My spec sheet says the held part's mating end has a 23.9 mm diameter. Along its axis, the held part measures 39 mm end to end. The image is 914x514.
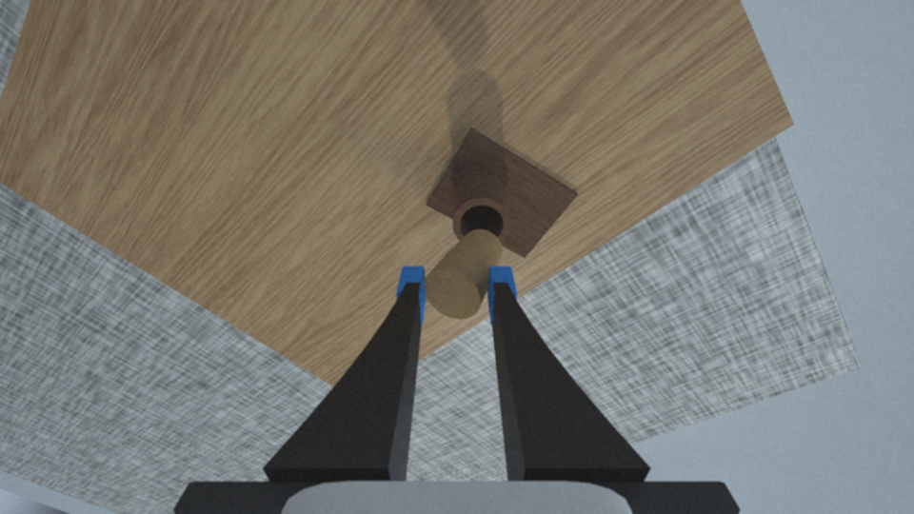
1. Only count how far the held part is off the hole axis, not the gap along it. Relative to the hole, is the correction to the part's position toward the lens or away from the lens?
Away from the lens

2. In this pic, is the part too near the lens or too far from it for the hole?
Too near

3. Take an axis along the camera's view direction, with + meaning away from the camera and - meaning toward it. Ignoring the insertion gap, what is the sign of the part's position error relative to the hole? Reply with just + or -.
-

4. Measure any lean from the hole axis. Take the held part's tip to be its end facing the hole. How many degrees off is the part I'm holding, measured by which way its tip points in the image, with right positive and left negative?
20°

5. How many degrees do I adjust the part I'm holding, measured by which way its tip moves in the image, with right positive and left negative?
-20°
